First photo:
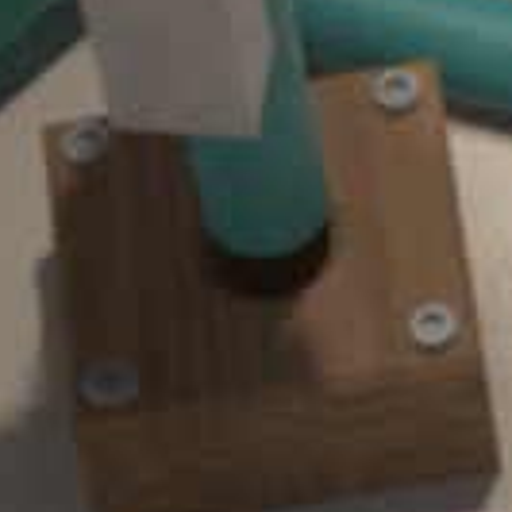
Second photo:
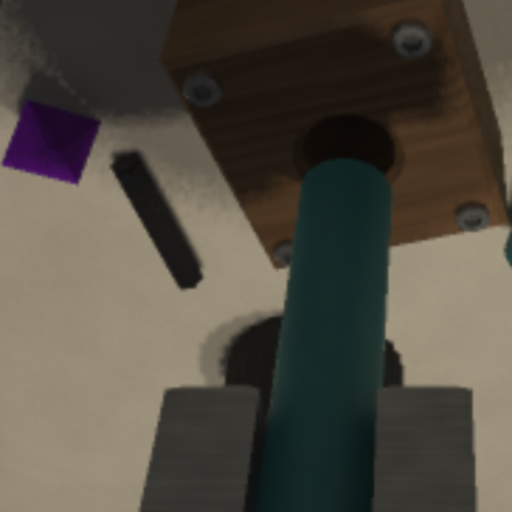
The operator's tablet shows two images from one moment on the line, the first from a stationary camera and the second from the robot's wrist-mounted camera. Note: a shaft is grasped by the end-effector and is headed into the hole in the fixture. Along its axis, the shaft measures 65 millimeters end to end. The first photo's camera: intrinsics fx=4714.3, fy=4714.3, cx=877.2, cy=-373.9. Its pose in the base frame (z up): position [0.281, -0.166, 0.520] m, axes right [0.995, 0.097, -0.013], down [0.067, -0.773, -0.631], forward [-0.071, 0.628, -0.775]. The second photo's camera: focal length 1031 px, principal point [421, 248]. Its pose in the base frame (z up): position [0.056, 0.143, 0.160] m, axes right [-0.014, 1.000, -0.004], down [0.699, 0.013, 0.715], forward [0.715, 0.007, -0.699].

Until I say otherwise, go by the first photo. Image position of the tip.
[266, 202]

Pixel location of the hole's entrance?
[265, 236]

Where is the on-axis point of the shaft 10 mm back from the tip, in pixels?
[257, 157]

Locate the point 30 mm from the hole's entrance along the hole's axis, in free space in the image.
[236, 100]

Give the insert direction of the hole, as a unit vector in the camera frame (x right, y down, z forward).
[0.01, 0.63, 0.78]

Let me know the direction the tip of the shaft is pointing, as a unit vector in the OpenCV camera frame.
[0.01, 0.62, 0.78]

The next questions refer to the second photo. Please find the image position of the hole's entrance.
[348, 157]

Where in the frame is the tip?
[346, 193]

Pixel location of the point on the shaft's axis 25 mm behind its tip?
[335, 308]

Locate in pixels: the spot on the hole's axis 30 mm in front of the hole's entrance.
[337, 289]

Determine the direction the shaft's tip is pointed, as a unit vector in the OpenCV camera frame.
[0.01, -0.71, 0.70]

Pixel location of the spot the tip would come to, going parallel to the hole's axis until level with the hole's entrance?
[349, 162]

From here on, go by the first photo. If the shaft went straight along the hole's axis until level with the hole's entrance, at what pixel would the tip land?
[274, 236]

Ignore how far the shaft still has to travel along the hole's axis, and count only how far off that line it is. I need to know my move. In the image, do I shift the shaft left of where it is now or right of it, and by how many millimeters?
Left of it, 1.0 mm

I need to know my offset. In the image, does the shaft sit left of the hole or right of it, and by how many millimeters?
Right of it, 1.0 mm

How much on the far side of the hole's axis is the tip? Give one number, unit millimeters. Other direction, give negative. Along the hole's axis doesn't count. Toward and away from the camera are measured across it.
-0.3
